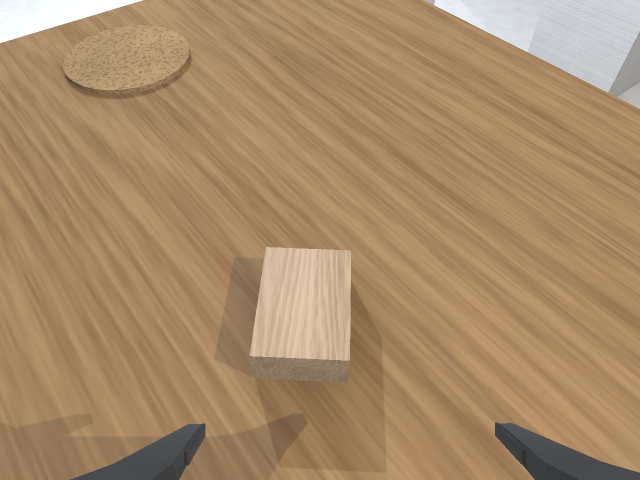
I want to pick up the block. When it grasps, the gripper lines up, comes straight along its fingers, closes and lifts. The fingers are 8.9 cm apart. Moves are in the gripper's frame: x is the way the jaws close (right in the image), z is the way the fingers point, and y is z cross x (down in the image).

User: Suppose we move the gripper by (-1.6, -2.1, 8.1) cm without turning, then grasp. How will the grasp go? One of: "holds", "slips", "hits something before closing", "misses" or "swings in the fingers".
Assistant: misses

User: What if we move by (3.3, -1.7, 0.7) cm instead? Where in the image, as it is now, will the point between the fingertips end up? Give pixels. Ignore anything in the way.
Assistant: (452, 367)

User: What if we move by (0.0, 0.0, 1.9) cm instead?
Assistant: (346, 408)
